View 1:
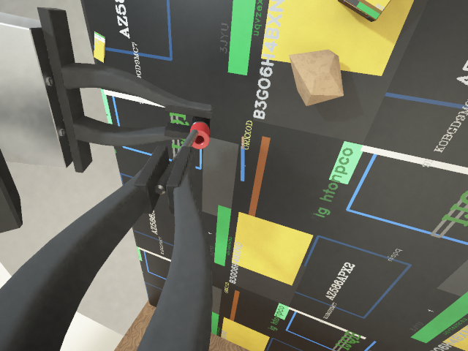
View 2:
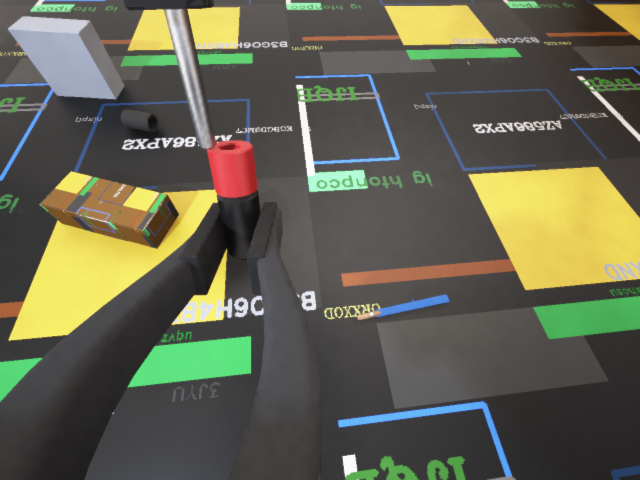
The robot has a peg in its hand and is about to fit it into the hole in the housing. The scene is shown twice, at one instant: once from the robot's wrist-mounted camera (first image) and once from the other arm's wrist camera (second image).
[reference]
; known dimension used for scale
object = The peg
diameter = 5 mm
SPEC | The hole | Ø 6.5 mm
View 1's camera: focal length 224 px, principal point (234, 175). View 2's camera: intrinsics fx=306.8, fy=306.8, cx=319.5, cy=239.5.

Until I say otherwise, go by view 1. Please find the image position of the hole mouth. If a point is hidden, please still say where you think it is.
(199, 140)
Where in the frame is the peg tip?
(195, 132)
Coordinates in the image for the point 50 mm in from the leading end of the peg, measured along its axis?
(167, 176)
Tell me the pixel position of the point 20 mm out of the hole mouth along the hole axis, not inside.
(197, 155)
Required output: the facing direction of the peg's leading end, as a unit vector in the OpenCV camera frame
[0.11, -0.57, 0.82]
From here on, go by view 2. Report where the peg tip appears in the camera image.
(208, 147)
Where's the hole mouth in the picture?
(229, 146)
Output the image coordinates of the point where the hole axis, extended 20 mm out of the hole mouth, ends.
(218, 73)
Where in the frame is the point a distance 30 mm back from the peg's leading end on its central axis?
(179, 27)
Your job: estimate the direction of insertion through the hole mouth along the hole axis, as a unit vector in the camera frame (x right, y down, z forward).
[0.00, 0.83, 0.56]
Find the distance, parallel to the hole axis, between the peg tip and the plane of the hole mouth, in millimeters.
0.8 mm
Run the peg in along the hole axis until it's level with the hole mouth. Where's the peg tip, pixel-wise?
(208, 149)
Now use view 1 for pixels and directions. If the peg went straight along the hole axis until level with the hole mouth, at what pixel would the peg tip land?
(195, 131)
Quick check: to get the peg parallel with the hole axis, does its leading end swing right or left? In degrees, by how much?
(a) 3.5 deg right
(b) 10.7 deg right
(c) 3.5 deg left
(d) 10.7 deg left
d
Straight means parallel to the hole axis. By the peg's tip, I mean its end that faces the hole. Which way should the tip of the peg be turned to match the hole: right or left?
Left
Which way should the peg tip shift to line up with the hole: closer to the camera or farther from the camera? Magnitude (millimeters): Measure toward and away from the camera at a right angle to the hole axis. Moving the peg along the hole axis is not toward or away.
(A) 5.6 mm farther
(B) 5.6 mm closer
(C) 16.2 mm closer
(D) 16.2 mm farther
A
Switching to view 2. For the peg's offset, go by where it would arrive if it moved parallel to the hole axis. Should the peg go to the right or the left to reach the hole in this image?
The right
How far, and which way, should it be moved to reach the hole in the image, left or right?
6.3 mm right
